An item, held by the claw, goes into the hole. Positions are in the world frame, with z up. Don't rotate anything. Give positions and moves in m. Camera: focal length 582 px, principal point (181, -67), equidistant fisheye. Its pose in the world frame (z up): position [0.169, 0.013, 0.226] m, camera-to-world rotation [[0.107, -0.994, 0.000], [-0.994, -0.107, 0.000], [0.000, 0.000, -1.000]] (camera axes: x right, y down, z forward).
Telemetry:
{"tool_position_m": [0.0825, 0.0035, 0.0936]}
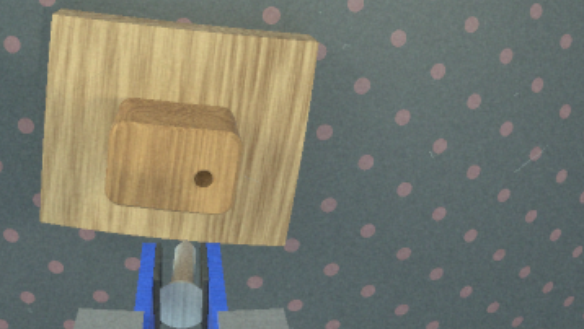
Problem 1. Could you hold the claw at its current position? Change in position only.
[0.0000, 0.0000, 0.0000]
